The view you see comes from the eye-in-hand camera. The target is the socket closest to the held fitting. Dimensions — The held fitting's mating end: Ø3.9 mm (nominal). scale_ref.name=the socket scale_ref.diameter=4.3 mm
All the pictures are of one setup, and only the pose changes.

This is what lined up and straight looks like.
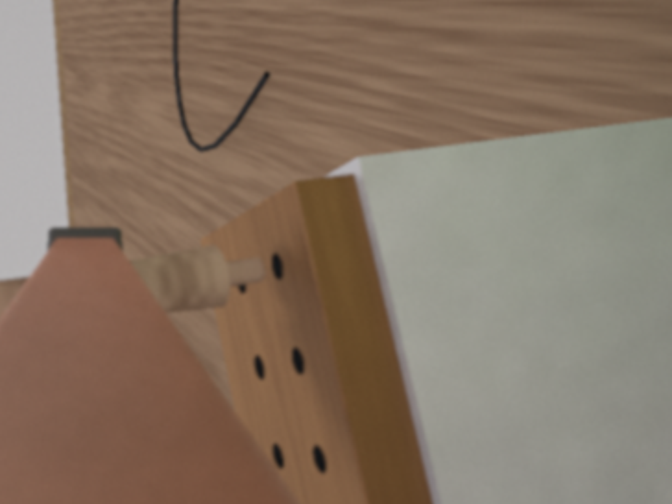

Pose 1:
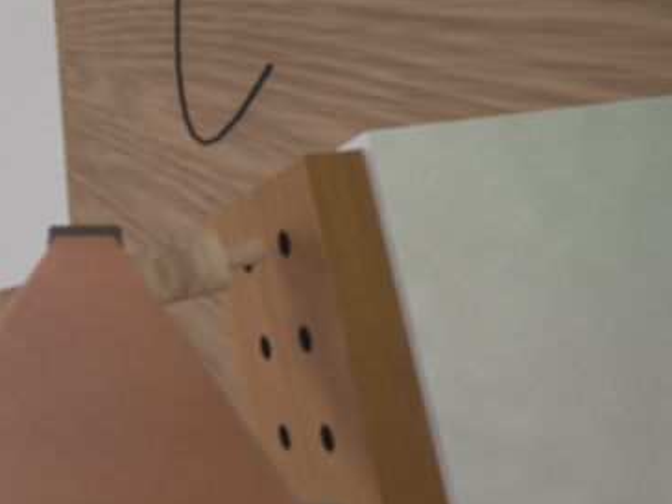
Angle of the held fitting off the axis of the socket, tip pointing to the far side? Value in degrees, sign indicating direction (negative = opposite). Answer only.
-4.5
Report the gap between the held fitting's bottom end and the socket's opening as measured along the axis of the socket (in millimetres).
3.8 mm

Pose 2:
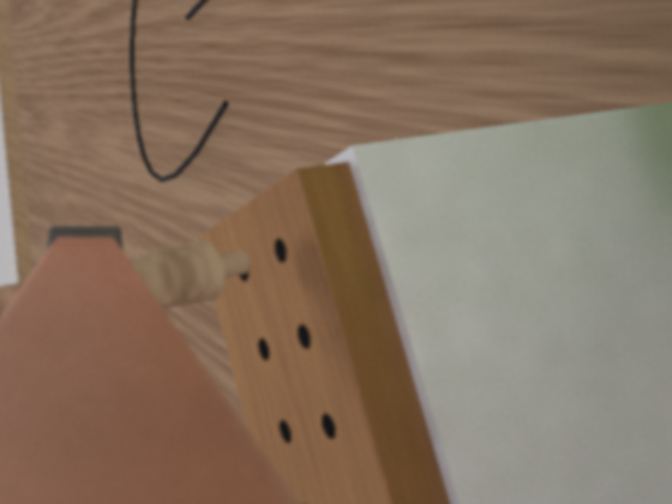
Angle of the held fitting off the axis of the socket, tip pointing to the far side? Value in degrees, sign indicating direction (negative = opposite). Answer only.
7.5
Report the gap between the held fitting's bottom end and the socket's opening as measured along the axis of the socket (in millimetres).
9.2 mm
